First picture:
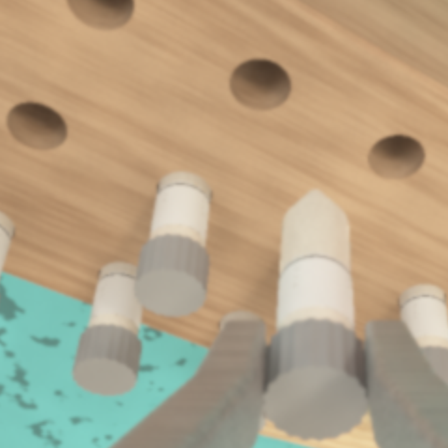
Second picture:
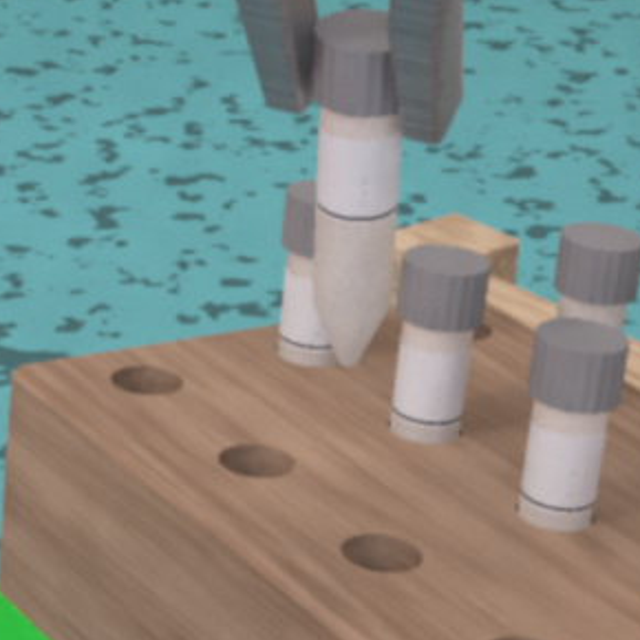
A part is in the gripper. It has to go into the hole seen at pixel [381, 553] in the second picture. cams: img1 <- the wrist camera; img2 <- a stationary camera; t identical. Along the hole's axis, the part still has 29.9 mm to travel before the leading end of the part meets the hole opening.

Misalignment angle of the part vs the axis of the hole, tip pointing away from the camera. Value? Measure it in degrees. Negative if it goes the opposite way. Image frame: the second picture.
10
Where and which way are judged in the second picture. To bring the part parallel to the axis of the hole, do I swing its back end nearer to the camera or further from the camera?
Further
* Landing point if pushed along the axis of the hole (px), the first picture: (314, 109)
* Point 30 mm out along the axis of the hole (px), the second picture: (402, 390)
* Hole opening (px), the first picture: (260, 85)
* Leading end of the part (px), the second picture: (348, 360)
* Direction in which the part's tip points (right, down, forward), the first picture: [0.00, -0.62, 0.78]
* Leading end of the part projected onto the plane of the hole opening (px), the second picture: (329, 519)
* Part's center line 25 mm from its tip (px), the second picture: (355, 231)
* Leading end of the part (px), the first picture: (315, 196)
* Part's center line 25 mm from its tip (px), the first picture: (315, 266)
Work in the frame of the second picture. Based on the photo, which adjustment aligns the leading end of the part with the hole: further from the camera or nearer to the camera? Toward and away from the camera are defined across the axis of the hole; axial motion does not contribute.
Nearer
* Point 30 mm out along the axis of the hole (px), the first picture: (255, 172)
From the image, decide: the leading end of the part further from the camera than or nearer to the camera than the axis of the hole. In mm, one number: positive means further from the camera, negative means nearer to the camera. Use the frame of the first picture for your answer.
6.0
